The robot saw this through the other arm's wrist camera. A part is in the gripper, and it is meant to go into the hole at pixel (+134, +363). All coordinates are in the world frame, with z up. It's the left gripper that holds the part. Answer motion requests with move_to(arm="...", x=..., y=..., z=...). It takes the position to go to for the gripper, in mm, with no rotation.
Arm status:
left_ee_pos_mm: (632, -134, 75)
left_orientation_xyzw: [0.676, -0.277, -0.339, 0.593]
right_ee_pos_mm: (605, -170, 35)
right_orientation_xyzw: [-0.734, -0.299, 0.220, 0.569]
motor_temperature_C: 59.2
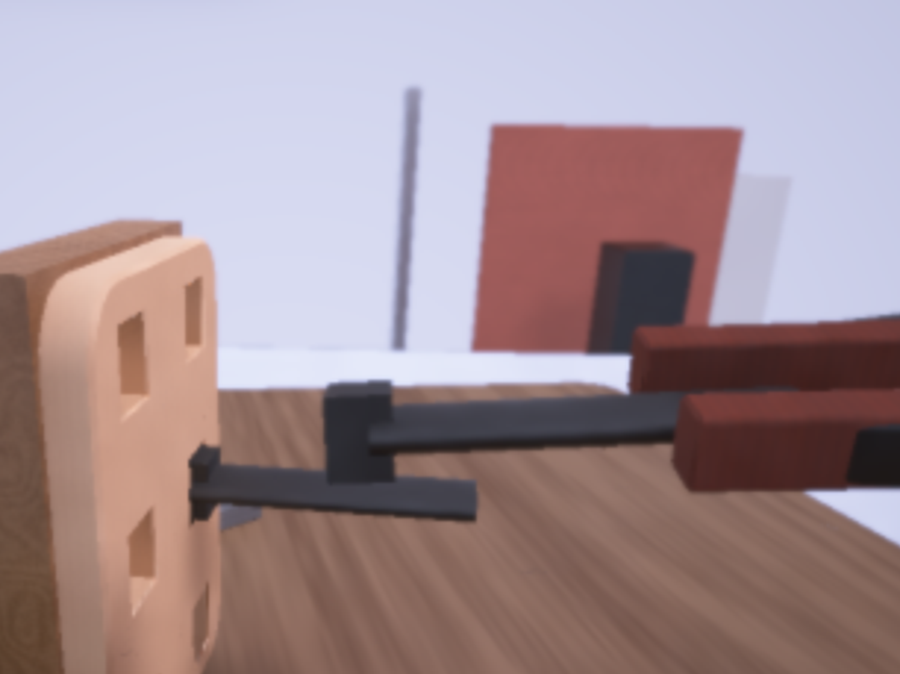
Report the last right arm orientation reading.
[-0.734, -0.299, 0.220, 0.569]
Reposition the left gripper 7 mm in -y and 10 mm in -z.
move_to(arm="left", x=632, y=-141, z=65)
